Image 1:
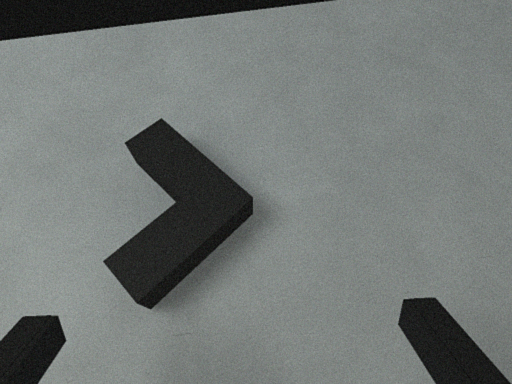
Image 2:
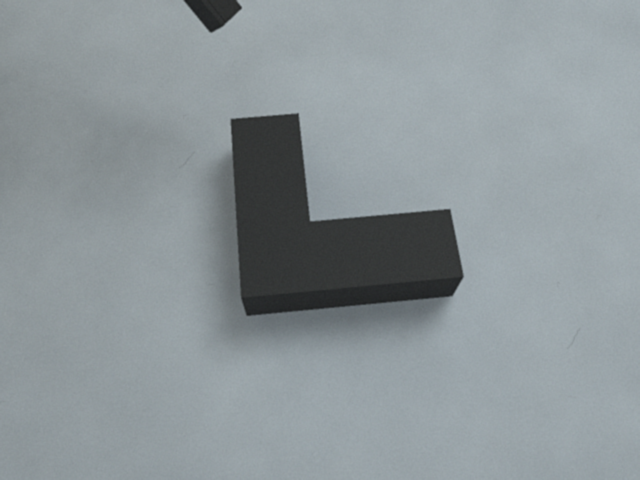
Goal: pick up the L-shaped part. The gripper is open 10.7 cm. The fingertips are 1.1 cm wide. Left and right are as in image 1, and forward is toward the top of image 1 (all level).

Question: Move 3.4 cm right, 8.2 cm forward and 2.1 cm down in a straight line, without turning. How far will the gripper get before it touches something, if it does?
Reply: All the way
